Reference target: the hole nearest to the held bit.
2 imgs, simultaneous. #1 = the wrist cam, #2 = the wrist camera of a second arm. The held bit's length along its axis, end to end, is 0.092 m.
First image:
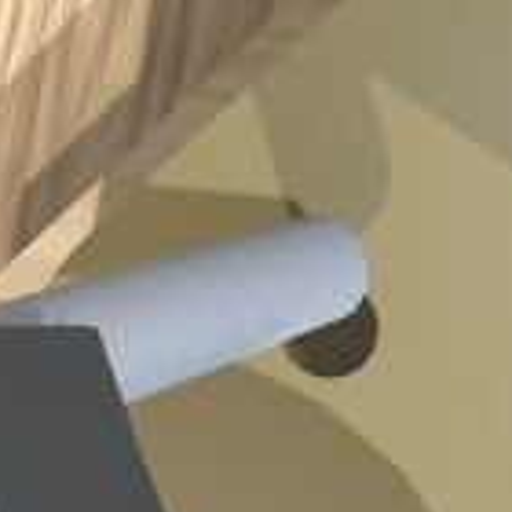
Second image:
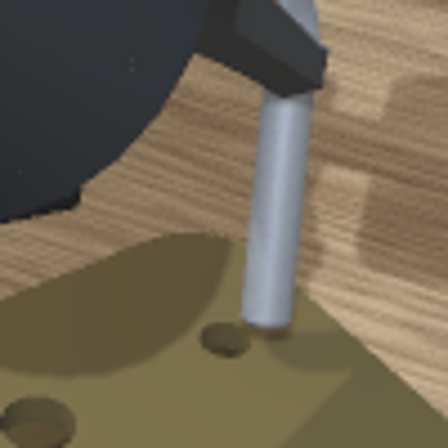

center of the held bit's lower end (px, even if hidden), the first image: (327, 266)
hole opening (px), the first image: (328, 328)
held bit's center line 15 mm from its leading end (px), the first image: (223, 301)
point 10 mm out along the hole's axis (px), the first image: (326, 358)
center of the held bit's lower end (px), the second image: (265, 324)
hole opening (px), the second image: (225, 339)
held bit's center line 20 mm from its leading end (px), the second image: (277, 204)
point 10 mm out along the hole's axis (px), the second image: (232, 294)
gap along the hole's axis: 4.4 mm
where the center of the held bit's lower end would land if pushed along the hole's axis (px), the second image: (262, 344)
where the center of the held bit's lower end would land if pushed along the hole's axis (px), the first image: (327, 256)
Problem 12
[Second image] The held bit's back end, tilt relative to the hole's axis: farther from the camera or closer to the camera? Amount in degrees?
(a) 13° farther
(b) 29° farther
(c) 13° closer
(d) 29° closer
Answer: b
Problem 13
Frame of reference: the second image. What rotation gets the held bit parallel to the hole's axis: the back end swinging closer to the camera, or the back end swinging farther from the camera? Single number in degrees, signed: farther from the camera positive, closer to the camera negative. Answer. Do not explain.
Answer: -29
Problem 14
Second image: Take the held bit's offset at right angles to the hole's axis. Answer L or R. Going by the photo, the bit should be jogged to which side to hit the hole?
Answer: L
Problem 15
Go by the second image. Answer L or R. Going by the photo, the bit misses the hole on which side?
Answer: R
